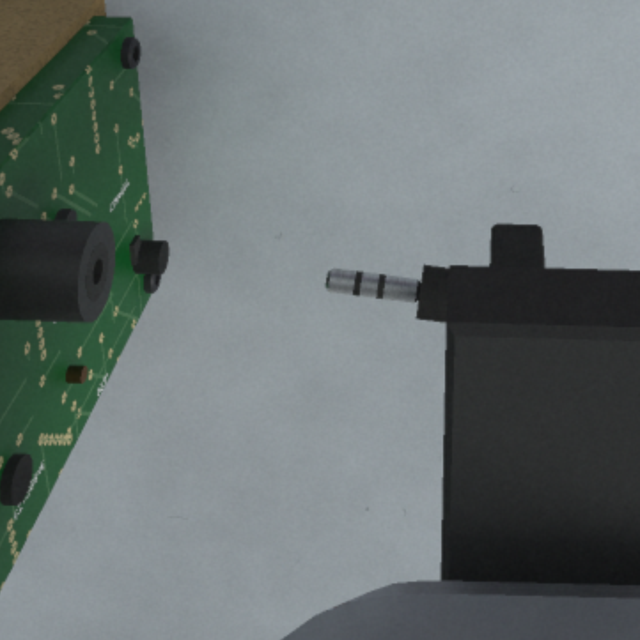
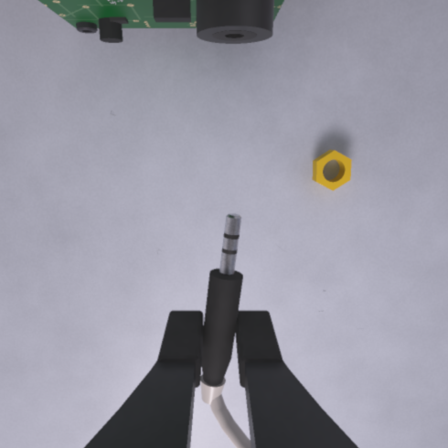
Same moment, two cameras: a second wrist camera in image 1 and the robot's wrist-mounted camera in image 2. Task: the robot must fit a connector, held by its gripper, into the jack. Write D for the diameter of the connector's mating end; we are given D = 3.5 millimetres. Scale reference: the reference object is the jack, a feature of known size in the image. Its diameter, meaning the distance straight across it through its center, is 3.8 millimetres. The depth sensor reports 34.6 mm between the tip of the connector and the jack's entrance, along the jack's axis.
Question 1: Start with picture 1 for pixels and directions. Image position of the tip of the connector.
[326, 279]

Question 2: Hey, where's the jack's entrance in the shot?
[97, 271]

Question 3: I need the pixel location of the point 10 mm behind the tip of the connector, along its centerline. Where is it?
[393, 288]

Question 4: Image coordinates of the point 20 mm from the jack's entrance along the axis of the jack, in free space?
[230, 276]

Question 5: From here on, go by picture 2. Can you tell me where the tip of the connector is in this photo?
[234, 214]

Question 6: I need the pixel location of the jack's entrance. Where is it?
[234, 35]

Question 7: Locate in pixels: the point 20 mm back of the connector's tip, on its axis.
[223, 297]

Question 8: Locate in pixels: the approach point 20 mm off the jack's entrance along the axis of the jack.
[233, 144]

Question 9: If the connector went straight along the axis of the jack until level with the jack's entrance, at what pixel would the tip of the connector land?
[236, 35]

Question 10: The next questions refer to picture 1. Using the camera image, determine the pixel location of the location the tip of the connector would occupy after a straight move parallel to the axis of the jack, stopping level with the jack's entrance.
[95, 271]

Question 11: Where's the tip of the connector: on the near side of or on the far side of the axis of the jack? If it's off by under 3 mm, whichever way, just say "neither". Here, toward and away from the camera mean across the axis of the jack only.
neither

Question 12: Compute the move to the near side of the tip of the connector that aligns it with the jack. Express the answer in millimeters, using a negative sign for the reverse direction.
-1

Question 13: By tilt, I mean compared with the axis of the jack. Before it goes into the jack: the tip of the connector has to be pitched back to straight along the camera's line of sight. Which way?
Away from the lens

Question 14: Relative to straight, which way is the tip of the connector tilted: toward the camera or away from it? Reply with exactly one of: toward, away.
toward

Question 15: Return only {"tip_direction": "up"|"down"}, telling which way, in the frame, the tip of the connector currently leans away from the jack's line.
{"tip_direction": "up"}

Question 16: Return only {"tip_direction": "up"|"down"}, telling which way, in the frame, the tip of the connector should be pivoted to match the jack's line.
{"tip_direction": "down"}

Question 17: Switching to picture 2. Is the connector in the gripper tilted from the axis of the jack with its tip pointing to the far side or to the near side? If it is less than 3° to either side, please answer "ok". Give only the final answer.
ok

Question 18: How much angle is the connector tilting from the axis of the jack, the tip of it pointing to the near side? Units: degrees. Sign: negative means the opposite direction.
0
